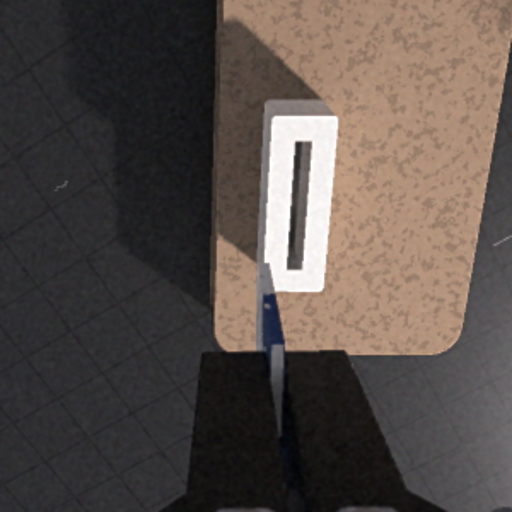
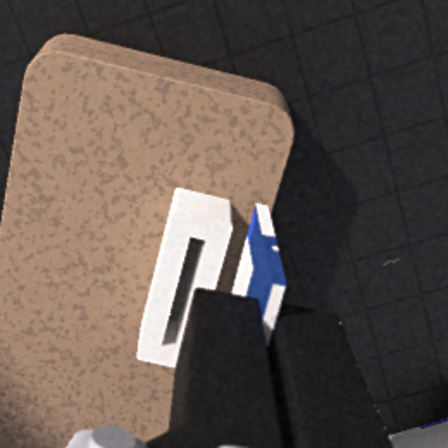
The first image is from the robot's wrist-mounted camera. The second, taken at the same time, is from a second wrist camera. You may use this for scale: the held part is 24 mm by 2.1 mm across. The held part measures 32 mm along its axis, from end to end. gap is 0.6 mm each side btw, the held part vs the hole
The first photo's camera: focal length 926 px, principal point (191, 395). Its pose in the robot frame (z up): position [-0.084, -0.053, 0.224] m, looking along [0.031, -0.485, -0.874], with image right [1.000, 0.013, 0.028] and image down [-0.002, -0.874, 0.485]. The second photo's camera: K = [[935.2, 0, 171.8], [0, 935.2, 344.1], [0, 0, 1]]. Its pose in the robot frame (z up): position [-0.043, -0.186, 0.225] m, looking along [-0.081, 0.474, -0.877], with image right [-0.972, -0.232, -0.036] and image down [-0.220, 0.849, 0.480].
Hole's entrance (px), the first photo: (298, 207)
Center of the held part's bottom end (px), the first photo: (261, 325)
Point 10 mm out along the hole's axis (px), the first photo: (306, 225)
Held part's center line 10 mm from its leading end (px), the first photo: (265, 350)
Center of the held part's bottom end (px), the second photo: (244, 266)
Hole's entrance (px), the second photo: (182, 294)
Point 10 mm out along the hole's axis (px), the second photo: (181, 317)
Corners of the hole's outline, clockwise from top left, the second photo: (190, 236), (206, 240), (176, 349), (160, 346)
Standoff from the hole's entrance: 17.4 mm
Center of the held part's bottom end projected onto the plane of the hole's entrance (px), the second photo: (241, 230)
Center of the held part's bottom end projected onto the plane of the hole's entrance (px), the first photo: (253, 288)

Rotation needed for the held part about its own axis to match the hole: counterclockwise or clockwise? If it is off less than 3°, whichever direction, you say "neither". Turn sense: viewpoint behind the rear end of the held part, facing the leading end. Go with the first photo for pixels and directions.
neither

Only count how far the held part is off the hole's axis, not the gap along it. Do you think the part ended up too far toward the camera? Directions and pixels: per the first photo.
No
